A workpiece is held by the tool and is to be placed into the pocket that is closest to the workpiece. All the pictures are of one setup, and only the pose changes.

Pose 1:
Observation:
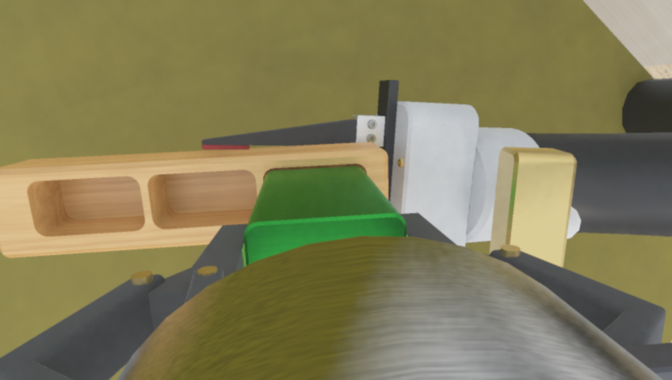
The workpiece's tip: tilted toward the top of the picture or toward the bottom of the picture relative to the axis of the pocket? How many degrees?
0°

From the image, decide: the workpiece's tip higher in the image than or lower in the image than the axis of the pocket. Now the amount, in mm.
0.1 mm higher

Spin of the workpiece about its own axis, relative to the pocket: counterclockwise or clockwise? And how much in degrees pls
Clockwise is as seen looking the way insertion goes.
0°

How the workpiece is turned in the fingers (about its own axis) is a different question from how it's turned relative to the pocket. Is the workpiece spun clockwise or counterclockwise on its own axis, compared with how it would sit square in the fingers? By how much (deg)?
0°

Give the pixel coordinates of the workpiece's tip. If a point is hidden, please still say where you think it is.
(316, 193)

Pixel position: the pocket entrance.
(316, 193)

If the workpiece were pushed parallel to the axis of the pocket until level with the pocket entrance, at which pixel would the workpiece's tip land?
(315, 192)

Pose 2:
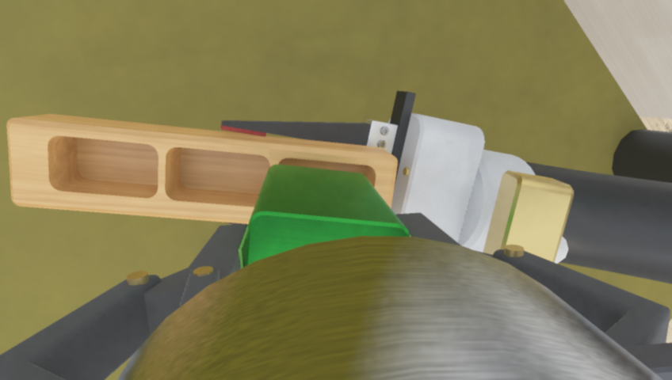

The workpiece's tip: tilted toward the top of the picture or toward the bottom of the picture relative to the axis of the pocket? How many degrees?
0°

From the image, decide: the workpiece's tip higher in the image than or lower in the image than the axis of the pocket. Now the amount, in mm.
0.4 mm lower

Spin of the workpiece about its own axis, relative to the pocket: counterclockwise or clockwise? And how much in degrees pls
1° clockwise

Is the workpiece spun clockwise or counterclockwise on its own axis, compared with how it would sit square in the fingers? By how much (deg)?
9° clockwise

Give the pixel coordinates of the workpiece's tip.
(316, 193)

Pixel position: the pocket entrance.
(325, 187)

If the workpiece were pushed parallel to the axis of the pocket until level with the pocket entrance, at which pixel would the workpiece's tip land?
(315, 188)

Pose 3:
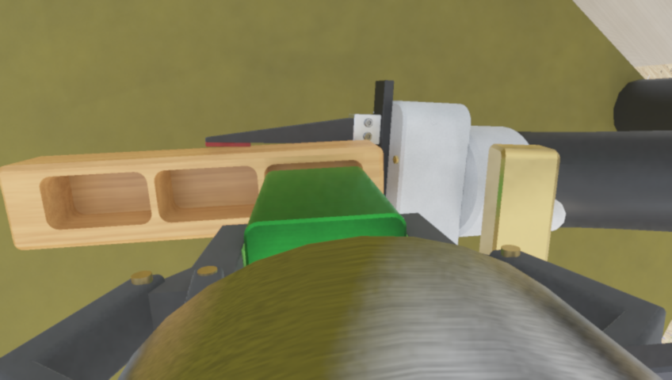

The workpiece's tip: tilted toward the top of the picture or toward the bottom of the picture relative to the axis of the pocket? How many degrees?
0°

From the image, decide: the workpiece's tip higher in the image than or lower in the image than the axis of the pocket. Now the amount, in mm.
0.0 mm

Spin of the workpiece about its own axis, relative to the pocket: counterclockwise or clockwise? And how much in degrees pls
0°

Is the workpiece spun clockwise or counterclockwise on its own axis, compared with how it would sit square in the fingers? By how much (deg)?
0°

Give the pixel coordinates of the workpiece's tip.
(316, 193)

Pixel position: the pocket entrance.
(315, 188)

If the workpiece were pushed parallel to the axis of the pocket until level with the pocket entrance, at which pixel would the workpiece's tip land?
(315, 188)

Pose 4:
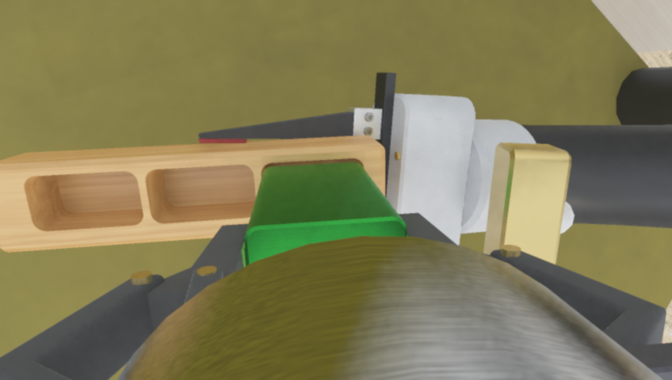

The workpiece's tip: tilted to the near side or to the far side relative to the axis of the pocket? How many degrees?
0°

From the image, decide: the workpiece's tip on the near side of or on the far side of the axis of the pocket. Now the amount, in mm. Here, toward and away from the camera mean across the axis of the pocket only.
0.0 mm

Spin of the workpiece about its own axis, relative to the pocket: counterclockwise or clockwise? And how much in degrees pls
0°

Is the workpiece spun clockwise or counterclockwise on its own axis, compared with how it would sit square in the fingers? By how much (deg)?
0°

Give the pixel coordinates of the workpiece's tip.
(314, 188)

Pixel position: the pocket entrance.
(314, 187)

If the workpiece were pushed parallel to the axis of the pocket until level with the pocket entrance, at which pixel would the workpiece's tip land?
(313, 187)

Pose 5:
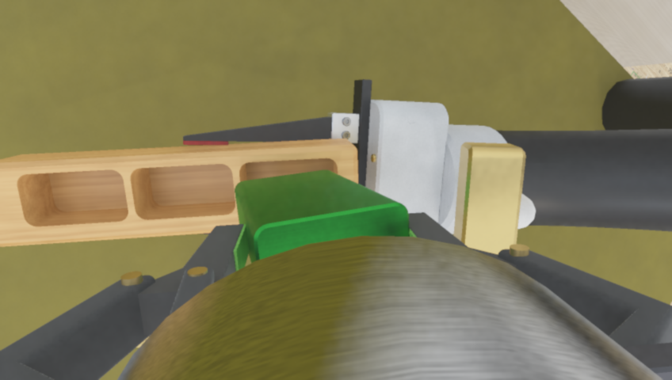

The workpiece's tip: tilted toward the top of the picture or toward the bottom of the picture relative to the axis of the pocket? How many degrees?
3° down

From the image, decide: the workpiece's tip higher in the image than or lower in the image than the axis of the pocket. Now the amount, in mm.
3.2 mm lower

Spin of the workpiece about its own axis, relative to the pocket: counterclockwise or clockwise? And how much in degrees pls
3° counterclockwise

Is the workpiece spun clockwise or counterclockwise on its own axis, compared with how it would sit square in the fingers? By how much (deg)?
3° counterclockwise

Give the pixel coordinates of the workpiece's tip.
(287, 200)

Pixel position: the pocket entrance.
(289, 185)

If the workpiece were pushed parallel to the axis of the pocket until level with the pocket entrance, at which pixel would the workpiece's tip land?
(288, 192)

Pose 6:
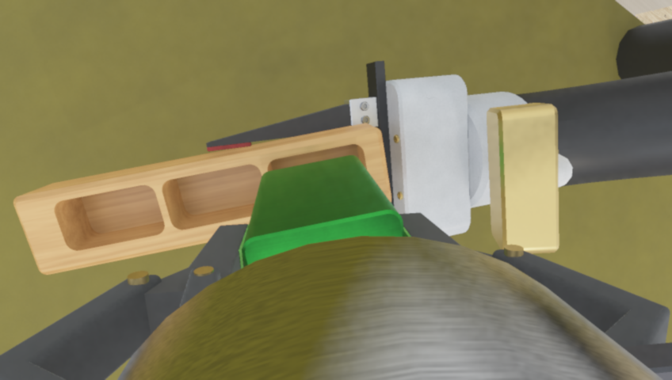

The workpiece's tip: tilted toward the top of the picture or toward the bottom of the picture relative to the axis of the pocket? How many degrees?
3° up

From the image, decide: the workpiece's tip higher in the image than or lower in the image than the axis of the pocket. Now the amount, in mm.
2.0 mm lower

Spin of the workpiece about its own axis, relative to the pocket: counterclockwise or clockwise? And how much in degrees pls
0°

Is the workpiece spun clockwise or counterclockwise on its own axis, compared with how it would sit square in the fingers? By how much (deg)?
8° counterclockwise

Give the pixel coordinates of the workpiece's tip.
(314, 187)

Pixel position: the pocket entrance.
(319, 177)

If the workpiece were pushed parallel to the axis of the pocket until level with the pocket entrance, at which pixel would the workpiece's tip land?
(313, 181)
